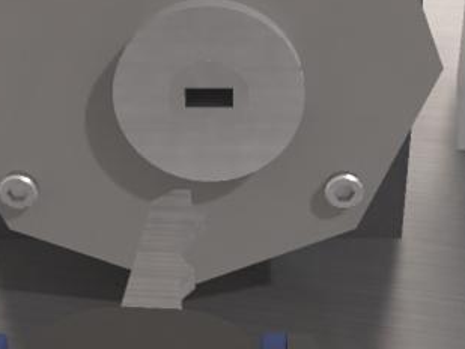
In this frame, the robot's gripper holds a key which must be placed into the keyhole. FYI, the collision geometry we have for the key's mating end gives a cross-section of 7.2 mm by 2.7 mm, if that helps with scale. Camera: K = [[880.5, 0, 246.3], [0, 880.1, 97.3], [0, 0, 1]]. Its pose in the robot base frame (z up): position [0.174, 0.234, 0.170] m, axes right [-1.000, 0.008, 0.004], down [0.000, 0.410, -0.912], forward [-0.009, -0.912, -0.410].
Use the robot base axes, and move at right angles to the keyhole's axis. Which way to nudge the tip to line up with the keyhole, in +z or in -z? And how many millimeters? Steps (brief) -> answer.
Move right ≈ 2.4 mm, along [-0.99, 0.00, -0.10]
Move away from the camera ≈ -1.8 mm, along [0.10, 0.00, -0.99]
z: 2.4 × -0.1 + -1.8 × -0.99 = 1.5 mm
Answer: +z, 1.5 mm

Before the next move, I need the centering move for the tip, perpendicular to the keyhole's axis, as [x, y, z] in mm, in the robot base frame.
[-2.6, 0.0, 1.5]

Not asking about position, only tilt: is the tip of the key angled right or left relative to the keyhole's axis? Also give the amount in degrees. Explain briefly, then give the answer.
Tip at [182, 198]
20 mm back along its center line: [160, 292]
If it were straight, that would be at [172, 289]
The difference has a component of 12.0 px left
At about 8.87 px/mm, that's 12.0 / 8.87 = 1.4 mm
Its tail end leans asin(1.4 / 20) = 4° that way, so its tip points right
Answer: right, 4°

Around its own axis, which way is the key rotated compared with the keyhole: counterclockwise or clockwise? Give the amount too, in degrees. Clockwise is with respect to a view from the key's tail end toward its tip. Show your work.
Across its tip, its midline runs from [174, 198] to [190, 198]
Matched to the keyhole, that would run from [174, 198] to [190, 198]
So it's rolled about 0°
Answer: 0°

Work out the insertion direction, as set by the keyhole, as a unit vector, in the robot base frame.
[0.00, -1.00, 0.00]

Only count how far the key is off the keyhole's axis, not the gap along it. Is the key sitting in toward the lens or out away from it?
out

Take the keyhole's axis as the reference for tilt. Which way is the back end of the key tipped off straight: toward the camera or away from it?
The back end is tipped away from the camera.

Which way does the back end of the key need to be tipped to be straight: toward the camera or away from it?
The back end needs to be tipped toward the camera.

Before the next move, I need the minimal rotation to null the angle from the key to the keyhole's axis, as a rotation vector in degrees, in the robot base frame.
[2, 0, 4]

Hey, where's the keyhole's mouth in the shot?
[208, 97]

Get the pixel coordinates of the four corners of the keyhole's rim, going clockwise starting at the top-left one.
[184, 88], [233, 88], [233, 107], [185, 107]

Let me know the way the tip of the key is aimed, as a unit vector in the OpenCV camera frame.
[0.06, -0.43, 0.90]

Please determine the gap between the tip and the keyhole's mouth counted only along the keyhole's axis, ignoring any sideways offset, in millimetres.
29.4 mm

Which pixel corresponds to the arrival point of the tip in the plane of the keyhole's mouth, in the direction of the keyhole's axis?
[193, 106]
